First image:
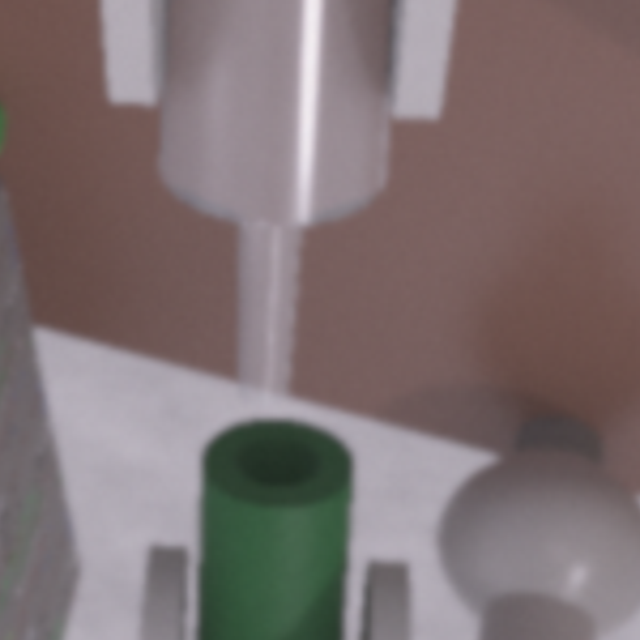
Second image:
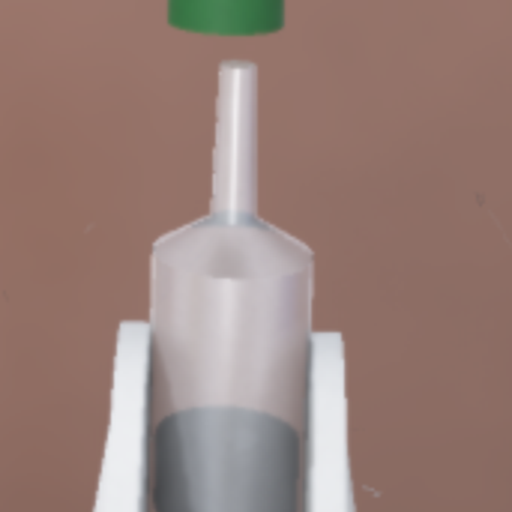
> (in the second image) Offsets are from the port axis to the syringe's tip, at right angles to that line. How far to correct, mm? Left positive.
1.2 mm
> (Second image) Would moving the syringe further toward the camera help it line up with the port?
Yes
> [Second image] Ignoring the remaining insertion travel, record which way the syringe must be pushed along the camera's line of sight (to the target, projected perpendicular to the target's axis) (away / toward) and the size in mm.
Toward, 1.9 mm
